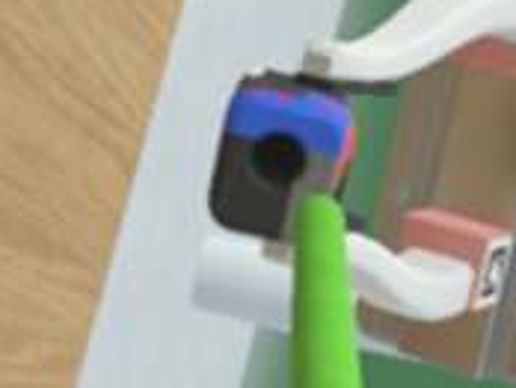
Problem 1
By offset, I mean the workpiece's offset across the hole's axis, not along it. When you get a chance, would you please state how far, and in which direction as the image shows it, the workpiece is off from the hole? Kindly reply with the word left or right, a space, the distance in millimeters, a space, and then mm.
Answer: right 5.9 mm
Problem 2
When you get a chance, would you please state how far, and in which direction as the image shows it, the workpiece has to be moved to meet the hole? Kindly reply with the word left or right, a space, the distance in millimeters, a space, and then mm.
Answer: left 5.9 mm
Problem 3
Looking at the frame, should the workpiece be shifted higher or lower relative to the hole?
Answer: Higher
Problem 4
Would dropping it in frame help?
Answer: No
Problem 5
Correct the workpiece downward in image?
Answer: No
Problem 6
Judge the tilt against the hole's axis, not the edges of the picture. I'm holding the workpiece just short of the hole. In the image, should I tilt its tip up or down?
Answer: Down
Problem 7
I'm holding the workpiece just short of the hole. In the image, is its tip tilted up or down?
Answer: Up
